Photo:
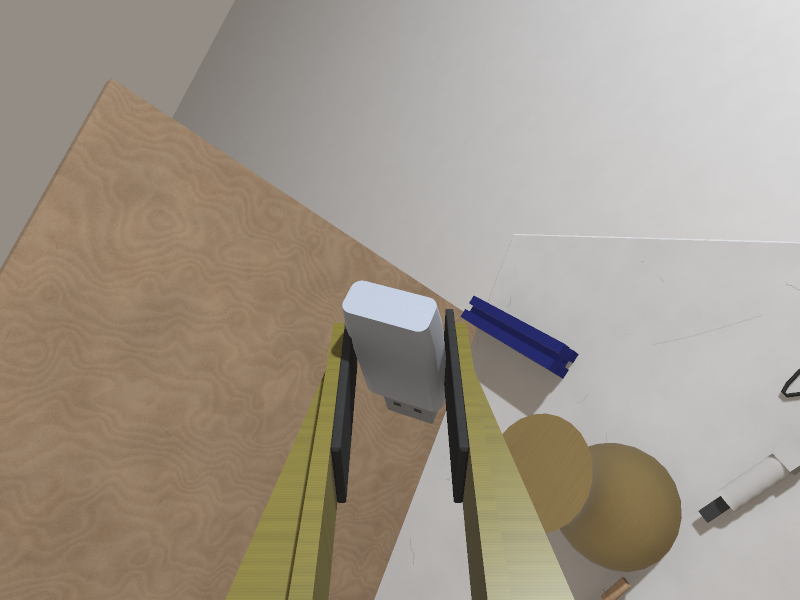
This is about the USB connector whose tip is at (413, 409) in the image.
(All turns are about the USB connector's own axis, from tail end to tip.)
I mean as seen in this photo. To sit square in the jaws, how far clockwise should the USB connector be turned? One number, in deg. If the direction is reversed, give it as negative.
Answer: -22
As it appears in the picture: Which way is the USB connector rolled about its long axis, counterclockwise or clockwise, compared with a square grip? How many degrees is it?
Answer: 22° clockwise
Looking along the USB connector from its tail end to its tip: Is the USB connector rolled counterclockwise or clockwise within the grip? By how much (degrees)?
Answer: 22° clockwise
